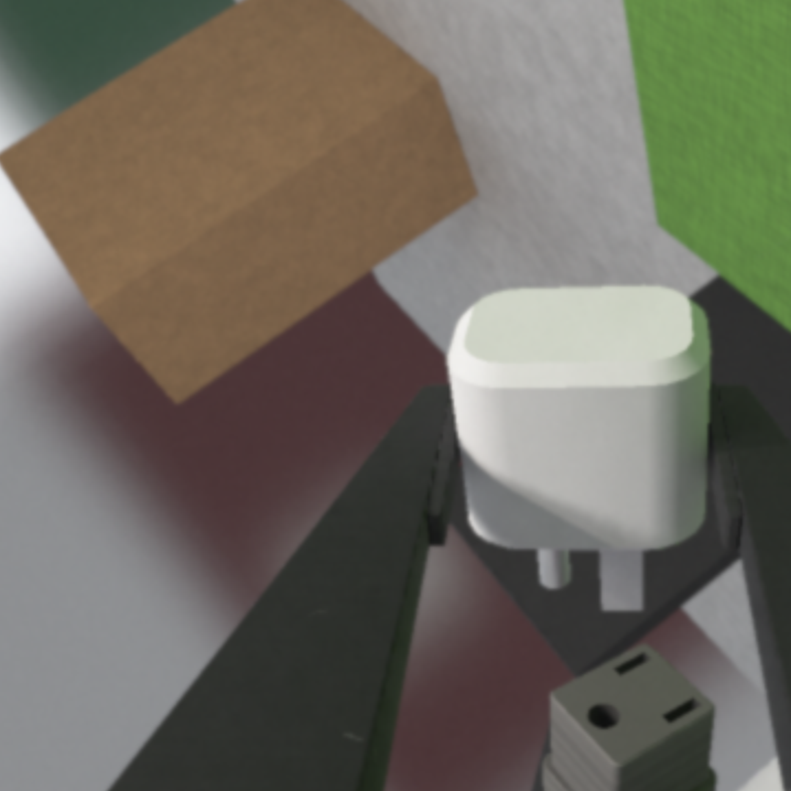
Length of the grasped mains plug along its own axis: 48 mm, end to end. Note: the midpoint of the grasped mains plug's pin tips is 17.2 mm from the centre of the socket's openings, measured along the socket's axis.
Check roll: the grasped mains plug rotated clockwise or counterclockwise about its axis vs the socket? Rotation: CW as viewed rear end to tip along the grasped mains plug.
Clockwise
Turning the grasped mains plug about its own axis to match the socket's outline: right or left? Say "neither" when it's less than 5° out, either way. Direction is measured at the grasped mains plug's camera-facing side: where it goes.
Right
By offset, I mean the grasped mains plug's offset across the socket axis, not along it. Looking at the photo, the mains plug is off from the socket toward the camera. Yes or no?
No
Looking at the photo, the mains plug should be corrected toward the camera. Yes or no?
Yes
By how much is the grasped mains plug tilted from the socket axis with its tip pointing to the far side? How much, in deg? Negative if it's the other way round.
2
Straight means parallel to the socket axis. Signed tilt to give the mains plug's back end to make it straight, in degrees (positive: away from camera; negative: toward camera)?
+2°
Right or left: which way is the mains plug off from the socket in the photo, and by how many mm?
Left, 7.1 mm
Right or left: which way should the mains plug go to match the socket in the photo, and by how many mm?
Right, 7.1 mm
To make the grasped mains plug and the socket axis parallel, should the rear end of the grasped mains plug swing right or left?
Right
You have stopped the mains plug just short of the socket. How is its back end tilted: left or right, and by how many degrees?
Left, 2°
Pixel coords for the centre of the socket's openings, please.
[632, 700]
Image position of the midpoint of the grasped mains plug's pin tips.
[591, 580]
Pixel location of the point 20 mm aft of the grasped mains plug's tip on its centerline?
[586, 483]
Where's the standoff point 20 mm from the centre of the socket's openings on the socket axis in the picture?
[635, 609]
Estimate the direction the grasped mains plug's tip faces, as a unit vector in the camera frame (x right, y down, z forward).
[0.07, 0.81, 0.58]
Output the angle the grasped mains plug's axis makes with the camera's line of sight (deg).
47
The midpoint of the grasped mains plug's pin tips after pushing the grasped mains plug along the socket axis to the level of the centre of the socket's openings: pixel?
[590, 656]
